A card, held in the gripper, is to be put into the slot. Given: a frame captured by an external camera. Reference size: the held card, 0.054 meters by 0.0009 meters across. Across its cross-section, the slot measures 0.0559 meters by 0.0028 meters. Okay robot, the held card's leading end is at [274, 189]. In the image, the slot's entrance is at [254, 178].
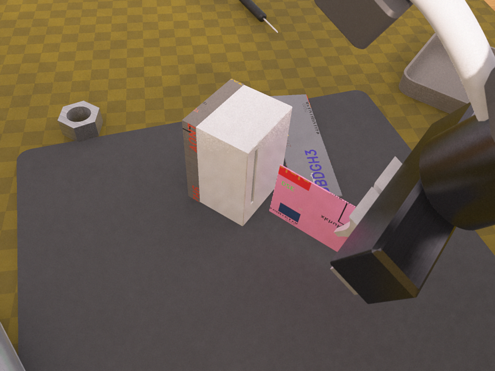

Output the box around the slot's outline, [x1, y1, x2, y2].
[251, 148, 257, 204]
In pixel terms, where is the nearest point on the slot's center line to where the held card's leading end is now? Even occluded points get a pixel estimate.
[274, 189]
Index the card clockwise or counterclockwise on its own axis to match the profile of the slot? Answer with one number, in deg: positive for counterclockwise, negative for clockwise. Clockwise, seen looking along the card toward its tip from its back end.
-2
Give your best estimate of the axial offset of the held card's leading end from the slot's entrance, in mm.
16.9 mm
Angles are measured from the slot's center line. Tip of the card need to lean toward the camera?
No
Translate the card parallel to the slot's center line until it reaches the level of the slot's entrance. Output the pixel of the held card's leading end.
[253, 178]
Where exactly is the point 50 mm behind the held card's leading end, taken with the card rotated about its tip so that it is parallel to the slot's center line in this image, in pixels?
[339, 223]
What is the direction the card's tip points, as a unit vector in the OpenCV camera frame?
[-0.83, -0.49, 0.27]
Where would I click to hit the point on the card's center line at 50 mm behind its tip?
[338, 226]
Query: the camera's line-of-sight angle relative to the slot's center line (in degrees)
71°
